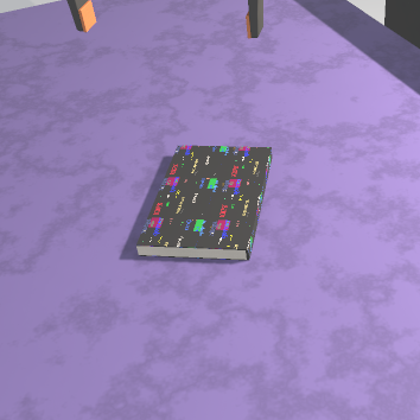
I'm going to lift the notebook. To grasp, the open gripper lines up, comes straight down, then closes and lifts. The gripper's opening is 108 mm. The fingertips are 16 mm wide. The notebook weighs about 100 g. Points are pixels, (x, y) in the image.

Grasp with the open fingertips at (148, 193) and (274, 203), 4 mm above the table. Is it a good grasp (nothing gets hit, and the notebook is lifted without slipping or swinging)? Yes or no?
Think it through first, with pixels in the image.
Way in: clear.
The fingers overlap it by 7 mm from their tips.
Width at the pads: 85 mm
Once gripped, the pads press on it about 5° from head-on.
Weight: about 100 g
Center of mass: (210, 197), 0 mm horizontally from the middle of where it's gripped
The pads can hold that.
Answer: Yes
